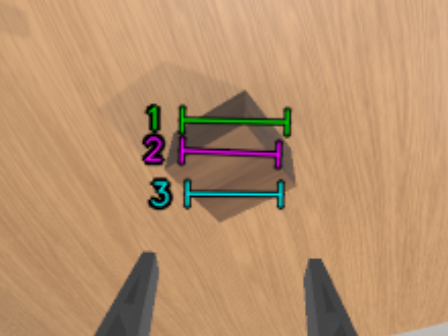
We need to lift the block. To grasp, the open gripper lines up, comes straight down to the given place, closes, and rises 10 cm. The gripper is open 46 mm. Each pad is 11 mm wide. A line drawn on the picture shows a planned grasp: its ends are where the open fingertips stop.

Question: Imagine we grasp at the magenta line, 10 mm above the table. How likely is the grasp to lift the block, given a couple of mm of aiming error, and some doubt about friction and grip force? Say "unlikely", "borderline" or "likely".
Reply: unlikely
